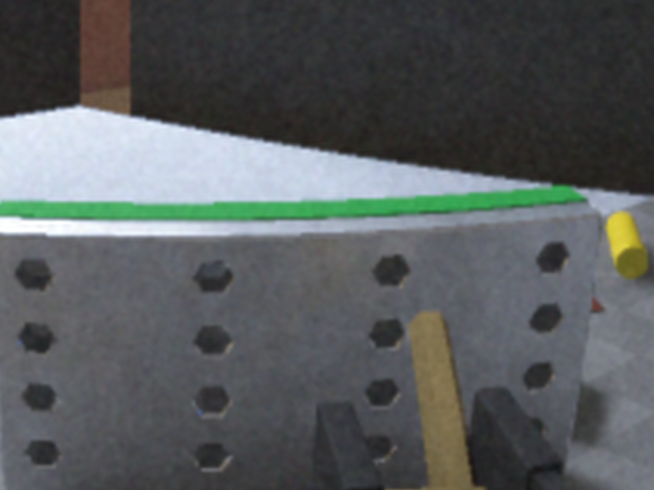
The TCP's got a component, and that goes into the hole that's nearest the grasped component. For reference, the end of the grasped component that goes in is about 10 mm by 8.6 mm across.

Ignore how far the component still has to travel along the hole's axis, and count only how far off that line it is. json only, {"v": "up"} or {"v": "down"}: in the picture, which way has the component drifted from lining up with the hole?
{"v": "down"}

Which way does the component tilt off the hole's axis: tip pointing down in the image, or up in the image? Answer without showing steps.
up

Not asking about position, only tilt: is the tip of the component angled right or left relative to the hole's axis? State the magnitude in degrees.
6° right
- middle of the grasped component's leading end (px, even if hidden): (427, 323)
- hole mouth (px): (391, 272)
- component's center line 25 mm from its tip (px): (440, 396)
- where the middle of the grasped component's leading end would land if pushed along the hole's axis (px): (397, 279)
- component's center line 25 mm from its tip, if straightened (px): (457, 366)
